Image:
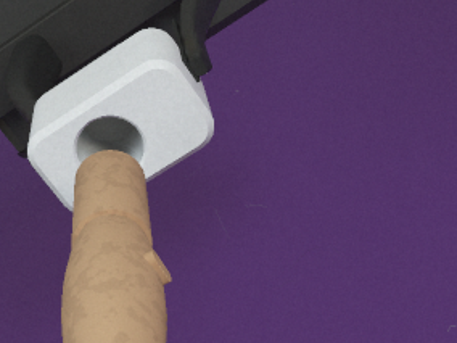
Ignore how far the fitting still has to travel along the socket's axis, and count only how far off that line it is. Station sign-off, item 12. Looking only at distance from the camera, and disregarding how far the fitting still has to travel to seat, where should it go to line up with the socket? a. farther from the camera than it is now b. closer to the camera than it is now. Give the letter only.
a
